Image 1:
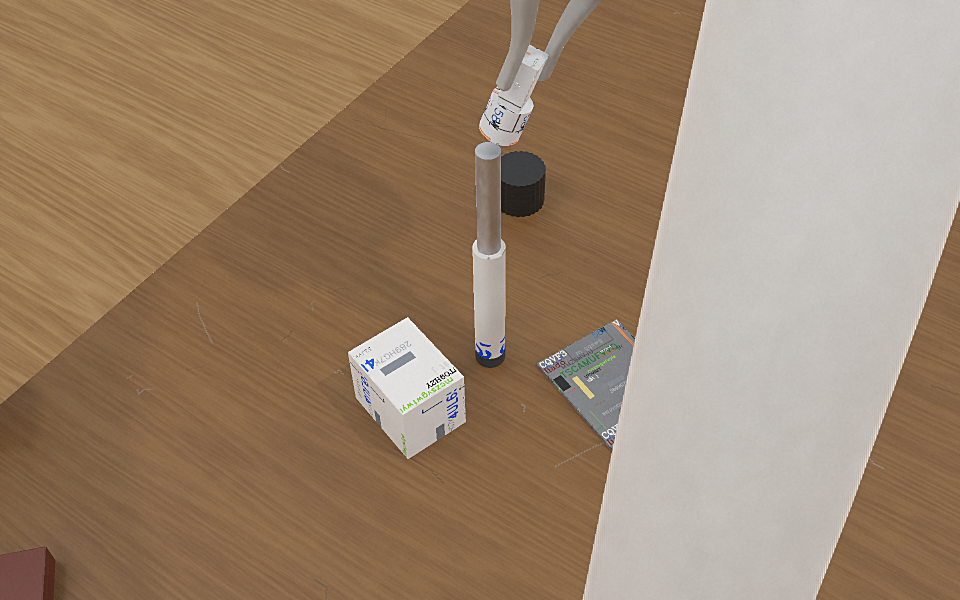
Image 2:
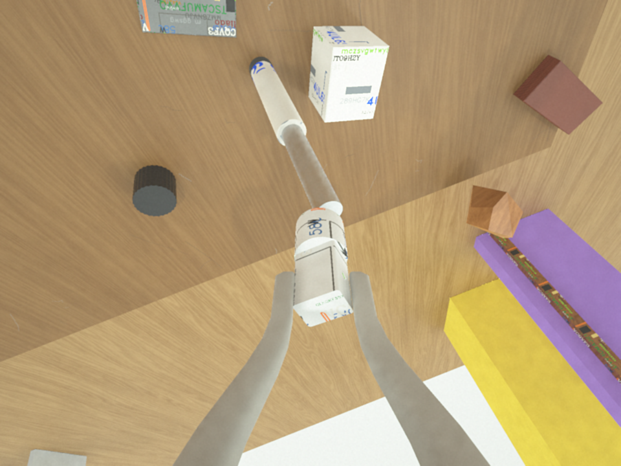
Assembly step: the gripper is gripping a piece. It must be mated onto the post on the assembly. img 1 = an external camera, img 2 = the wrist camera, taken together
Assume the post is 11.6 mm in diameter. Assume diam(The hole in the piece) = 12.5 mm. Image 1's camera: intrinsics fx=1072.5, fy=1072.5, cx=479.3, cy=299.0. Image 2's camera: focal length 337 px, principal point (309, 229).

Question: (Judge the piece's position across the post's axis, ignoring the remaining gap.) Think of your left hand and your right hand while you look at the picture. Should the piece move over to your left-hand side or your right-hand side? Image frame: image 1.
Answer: It should move over to the left-hand side.
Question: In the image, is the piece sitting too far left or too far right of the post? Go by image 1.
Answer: Right
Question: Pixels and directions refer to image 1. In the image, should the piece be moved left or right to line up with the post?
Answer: Left
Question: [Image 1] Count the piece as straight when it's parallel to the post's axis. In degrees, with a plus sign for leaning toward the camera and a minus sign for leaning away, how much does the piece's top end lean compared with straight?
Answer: -3°
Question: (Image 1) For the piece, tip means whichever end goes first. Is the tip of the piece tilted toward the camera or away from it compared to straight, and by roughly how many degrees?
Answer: Toward the camera, 3°
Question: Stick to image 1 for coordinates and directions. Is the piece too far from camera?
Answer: Yes
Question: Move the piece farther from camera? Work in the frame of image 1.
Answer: No
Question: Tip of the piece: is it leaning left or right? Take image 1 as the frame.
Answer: Left.
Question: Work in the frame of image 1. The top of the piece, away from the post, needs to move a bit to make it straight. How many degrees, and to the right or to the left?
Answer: 19° to the left
